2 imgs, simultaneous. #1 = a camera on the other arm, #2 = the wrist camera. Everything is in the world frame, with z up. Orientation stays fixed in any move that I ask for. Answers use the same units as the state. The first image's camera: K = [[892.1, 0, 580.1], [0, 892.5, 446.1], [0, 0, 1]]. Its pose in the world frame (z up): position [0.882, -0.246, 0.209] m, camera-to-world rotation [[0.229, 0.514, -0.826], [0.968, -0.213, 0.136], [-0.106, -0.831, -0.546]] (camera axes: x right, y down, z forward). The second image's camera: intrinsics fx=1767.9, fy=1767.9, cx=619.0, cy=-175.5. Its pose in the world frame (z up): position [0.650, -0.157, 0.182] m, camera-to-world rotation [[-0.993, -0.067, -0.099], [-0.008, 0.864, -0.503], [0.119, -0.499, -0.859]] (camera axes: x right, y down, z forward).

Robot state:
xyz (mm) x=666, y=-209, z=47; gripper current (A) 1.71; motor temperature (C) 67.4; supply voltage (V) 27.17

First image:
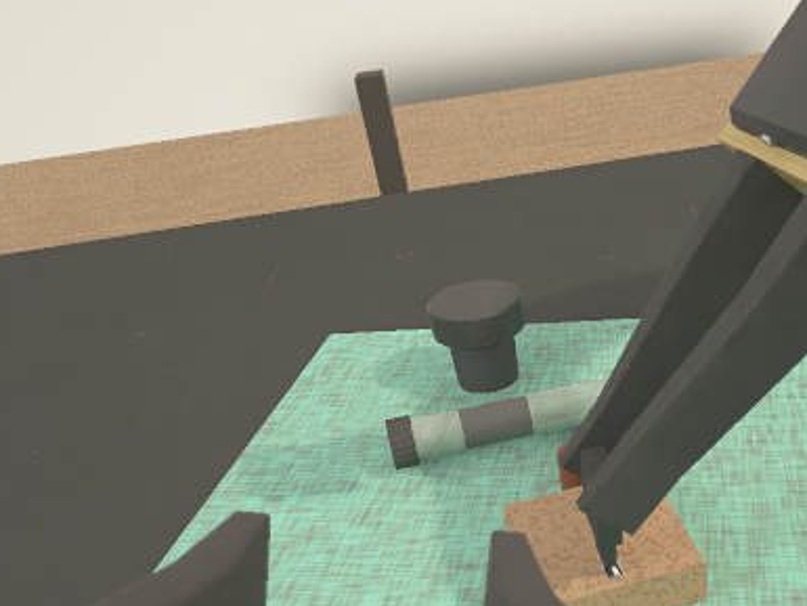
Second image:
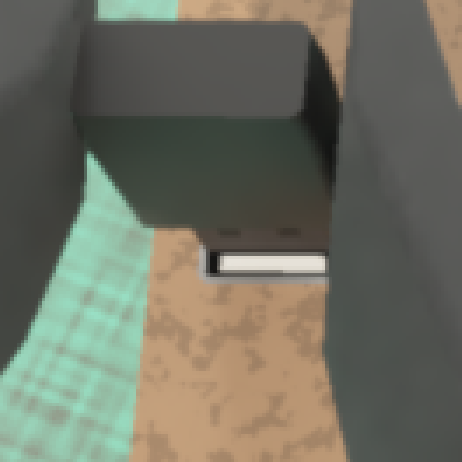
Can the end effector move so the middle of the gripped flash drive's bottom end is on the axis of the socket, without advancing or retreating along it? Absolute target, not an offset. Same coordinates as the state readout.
x=666, y=-208, z=47

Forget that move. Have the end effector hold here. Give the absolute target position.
x=666, y=-209, z=47
